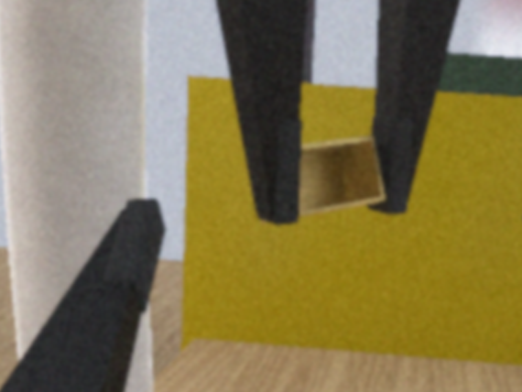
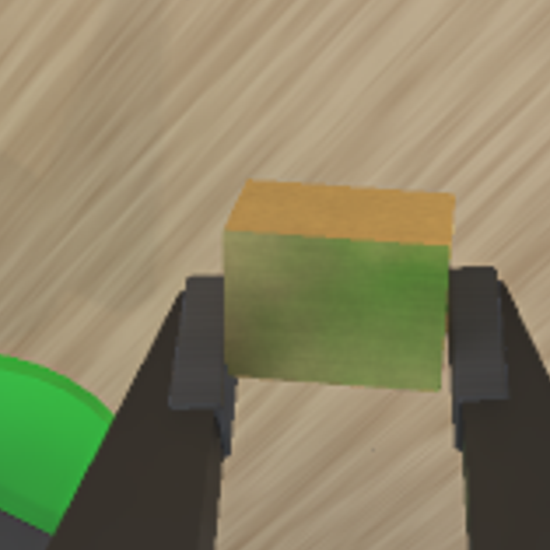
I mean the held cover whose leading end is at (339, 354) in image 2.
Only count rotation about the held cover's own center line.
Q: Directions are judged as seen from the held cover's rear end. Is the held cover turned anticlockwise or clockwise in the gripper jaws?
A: clockwise
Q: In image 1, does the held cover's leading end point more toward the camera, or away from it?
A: toward
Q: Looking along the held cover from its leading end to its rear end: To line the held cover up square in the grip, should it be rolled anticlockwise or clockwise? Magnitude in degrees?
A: 5° clockwise
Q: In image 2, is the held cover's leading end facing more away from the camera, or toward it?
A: away
